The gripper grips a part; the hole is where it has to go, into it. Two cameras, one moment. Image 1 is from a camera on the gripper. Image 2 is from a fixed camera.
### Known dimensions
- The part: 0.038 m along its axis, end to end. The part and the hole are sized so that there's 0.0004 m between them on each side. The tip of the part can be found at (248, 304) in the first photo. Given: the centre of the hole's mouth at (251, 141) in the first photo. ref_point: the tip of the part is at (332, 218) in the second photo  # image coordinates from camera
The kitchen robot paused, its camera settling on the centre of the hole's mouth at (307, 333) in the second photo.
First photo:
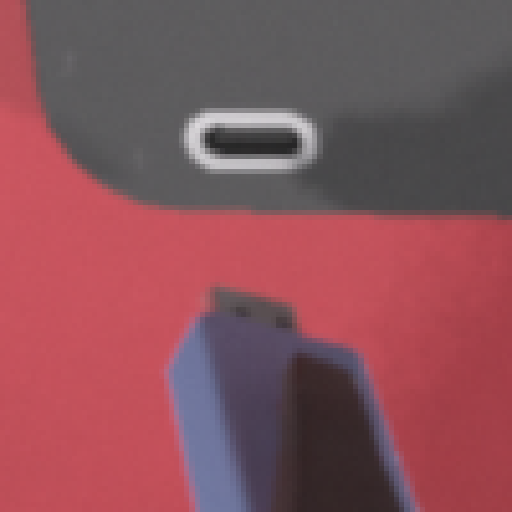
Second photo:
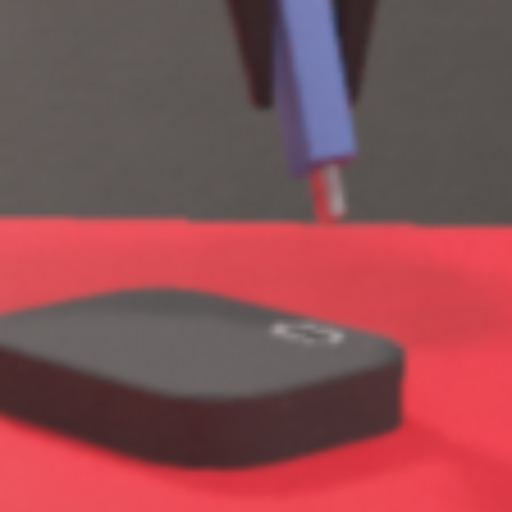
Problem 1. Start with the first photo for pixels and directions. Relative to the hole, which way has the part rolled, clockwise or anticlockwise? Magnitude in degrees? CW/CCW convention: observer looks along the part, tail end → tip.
29° clockwise

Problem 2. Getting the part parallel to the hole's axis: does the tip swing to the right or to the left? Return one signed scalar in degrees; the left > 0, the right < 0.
-20

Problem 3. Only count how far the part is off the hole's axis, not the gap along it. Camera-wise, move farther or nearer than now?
Nearer

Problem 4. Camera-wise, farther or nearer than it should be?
Farther
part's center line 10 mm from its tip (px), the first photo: (271, 386)
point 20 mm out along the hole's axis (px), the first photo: (208, 273)
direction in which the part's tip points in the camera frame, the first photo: [-0.19, -0.44, 0.88]
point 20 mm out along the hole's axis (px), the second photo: (306, 188)
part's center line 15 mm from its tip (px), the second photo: (312, 110)
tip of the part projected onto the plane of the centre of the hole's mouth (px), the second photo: (332, 323)
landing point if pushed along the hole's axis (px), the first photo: (277, 205)
